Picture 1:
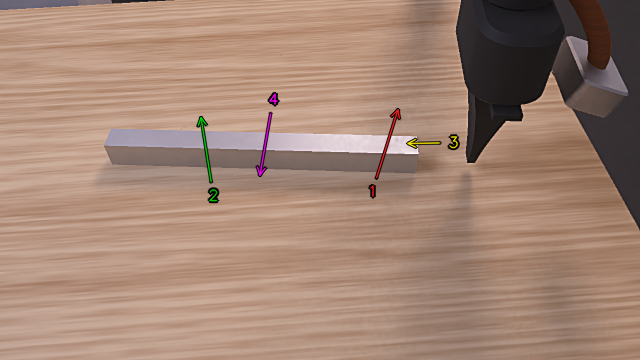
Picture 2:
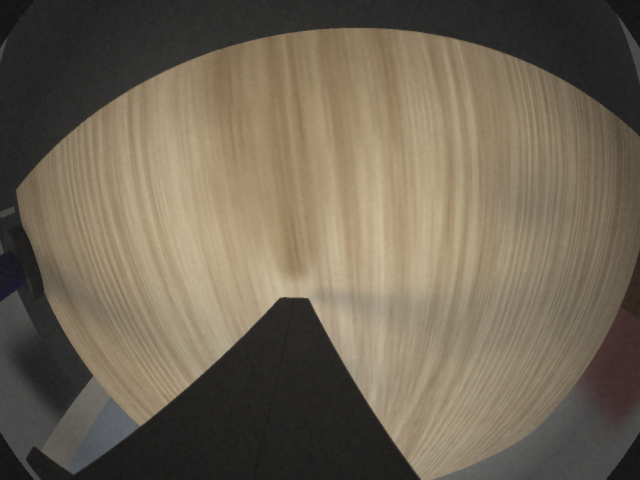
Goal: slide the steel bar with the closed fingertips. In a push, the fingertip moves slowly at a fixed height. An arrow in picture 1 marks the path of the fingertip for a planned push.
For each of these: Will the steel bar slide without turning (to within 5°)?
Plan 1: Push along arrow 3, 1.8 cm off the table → Yes
